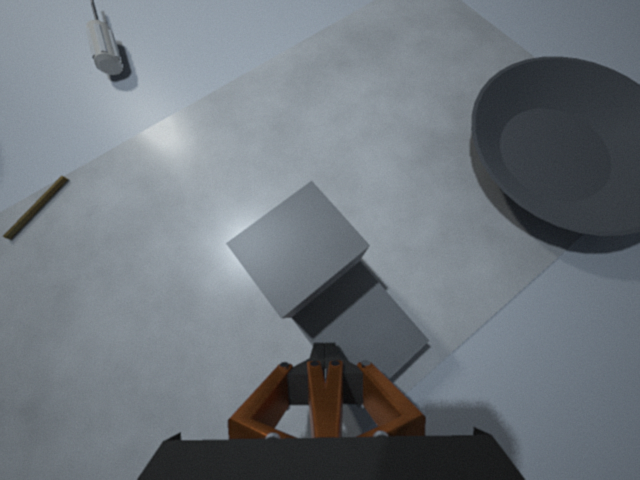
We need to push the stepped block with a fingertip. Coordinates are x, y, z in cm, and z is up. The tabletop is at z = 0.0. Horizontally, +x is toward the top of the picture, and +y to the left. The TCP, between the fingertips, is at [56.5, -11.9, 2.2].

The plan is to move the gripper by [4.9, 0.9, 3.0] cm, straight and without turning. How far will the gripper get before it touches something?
About 2.5 cm
